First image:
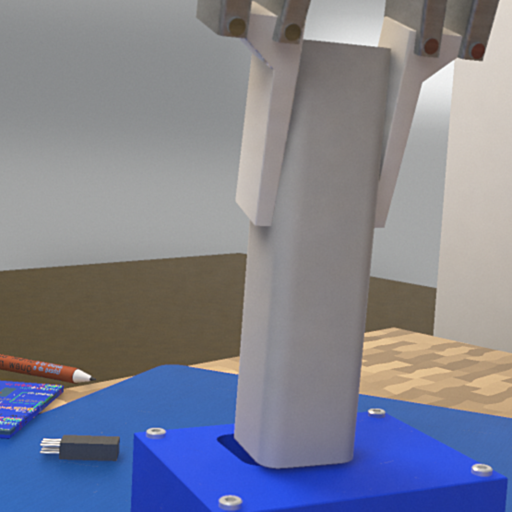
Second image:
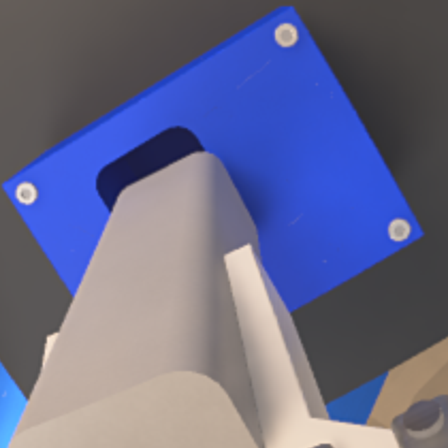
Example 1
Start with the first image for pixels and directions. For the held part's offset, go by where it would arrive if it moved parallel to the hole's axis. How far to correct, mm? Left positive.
5.4 mm
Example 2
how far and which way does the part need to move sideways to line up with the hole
5.4 mm left
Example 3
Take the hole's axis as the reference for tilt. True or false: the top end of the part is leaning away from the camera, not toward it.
False
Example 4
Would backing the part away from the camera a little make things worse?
No
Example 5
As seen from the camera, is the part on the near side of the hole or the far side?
near
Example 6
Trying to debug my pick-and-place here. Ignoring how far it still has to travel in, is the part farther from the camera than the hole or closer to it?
Closer
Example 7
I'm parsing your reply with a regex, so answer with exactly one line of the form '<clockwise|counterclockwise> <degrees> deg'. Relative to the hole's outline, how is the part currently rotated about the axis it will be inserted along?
clockwise 4 deg
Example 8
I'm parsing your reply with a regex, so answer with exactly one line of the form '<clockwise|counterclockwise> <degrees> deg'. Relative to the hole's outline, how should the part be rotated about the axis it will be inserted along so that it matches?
counterclockwise 4 deg
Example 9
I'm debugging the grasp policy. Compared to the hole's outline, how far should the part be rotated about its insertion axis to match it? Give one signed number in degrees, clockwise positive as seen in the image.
-4°
